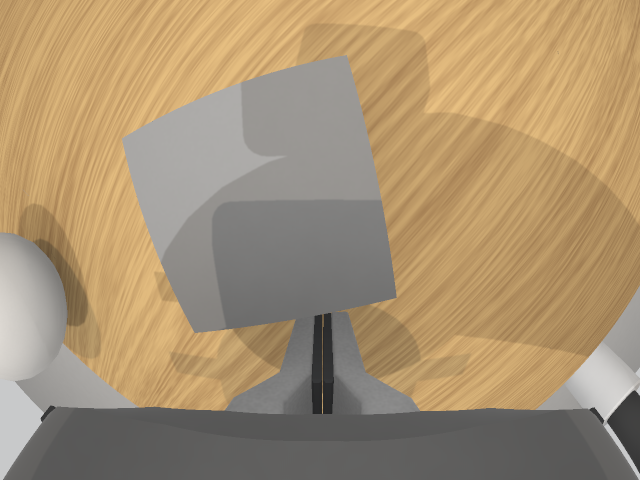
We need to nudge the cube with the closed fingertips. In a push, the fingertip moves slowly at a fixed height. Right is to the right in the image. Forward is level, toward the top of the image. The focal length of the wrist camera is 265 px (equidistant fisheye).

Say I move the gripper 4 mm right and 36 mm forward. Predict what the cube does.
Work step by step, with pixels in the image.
The push goes from (322, 344) to (340, 223).
In the image, it goes mostly up.
The center of mass is at (273, 194).
The push's line passes right of the center of mass.
Pushing up, right of the center of mass, turns it counterclockwise.
Answer: It slides, and turns counterclockwise by about 20° (seen from above).

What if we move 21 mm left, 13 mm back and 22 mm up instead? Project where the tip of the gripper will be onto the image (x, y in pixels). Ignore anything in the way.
(244, 425)

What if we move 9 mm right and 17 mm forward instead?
(358, 295)

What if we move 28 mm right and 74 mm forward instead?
(441, 73)
